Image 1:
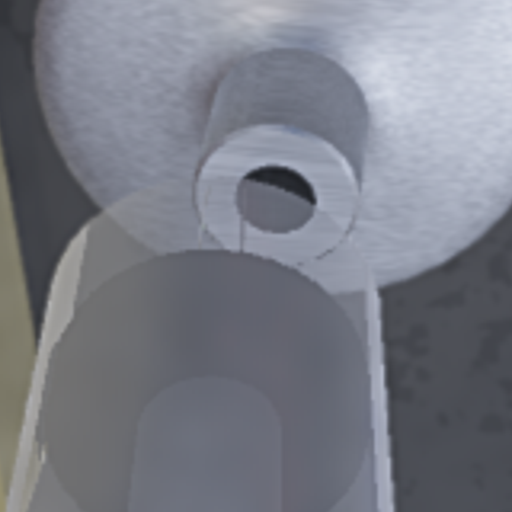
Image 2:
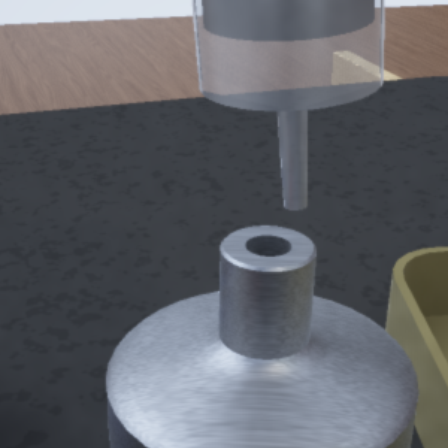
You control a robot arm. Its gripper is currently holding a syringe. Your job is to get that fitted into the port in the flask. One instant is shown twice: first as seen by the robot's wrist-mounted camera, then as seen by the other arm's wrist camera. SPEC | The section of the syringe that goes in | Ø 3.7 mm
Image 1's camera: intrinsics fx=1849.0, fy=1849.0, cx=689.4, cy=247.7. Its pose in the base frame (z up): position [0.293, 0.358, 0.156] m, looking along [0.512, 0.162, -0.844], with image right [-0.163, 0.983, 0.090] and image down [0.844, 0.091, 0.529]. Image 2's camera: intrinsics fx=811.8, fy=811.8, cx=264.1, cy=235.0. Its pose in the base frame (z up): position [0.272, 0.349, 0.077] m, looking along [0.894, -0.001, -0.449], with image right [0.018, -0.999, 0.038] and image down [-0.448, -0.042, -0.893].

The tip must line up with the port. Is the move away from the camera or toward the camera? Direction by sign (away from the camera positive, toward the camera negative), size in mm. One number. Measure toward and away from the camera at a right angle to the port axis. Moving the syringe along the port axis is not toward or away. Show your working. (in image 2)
Image 2: tip at (295, 205), port at (268, 245)
Image 1: tip at (225, 196), port at (275, 199)
Let g be the gap along the axis, d the offset away from image 2's camera, and s the offset to the right in image 2
s ≈ 3.3 mm
In image 2 it looks 5.3 mm out along the axis: 0.89 g + 0.46 d - 0.01 s = 5.3
In image 1 it looks 0.5 mm out along the axis: 0.52 g + 0.85 d + 0.08 s = 0.5
Solving: g = 8.6 mm, d = -5.0 mm
Final answer: 5.0
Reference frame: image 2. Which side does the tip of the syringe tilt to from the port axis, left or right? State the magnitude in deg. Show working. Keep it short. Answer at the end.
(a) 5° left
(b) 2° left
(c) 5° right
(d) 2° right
Tip at (295, 205)
20 mm back along its center line: (289, 50)
If it were straight, that would be at (304, 49)
The difference has a component of 15.0 px left
At about 8.6 px/mm, that's 15.0 / 8.6 = 1.7 mm
Its rear end leans asin(1.7 / 20) = 5° that way, so its tip points right
Final answer: c
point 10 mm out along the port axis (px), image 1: (262, 266)
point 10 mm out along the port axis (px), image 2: (271, 178)
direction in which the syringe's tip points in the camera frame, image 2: [0.05, 0.89, 0.46]
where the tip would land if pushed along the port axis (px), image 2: (291, 264)
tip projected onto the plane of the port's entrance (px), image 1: (238, 141)
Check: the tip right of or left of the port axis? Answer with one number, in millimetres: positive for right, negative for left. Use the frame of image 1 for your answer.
-3.8
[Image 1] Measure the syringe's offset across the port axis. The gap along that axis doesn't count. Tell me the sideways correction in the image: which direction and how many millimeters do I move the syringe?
Right, 3.8 mm
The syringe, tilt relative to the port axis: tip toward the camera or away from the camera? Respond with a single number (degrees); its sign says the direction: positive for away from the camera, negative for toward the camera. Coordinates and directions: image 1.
2
